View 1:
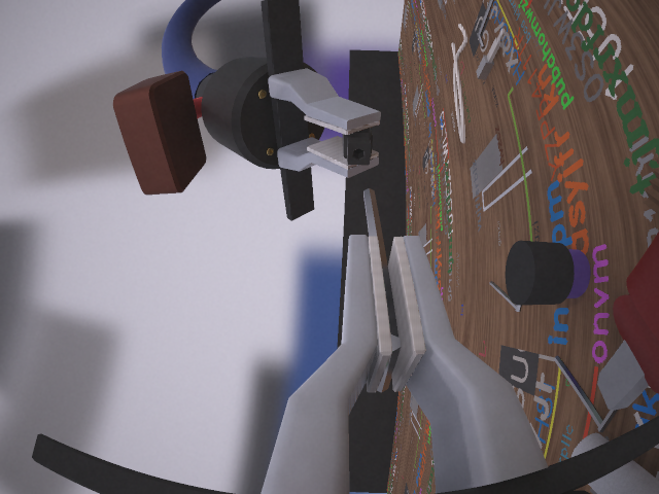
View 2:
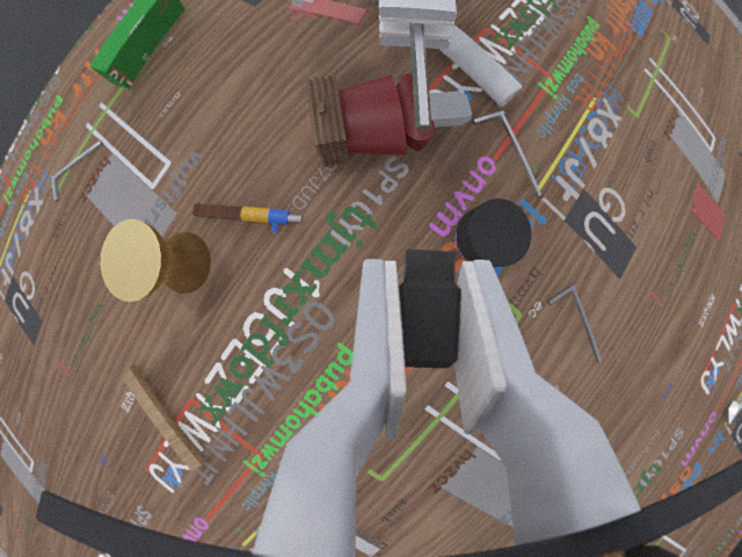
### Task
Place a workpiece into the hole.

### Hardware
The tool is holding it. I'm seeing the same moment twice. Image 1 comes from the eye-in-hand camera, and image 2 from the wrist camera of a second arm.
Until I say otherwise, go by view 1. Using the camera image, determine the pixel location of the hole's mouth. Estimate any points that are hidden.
(359,154)
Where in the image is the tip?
(368,192)
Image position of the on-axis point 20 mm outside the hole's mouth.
(363,180)
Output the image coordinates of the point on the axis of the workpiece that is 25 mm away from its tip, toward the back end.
(376,242)
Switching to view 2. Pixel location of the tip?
(423,129)
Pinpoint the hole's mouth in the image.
(428,253)
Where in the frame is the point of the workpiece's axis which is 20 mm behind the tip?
(419,64)
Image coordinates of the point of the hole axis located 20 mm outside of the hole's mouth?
(430,167)
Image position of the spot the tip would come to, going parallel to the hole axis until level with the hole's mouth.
(421,253)
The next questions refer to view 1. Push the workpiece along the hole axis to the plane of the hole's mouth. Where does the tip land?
(361,151)
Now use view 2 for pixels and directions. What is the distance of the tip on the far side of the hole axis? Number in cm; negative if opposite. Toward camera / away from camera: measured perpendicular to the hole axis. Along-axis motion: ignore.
0.1
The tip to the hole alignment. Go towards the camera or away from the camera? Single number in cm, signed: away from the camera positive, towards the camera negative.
-0.1
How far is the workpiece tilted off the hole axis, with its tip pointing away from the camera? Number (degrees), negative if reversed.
1
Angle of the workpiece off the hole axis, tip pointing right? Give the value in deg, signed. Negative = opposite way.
2
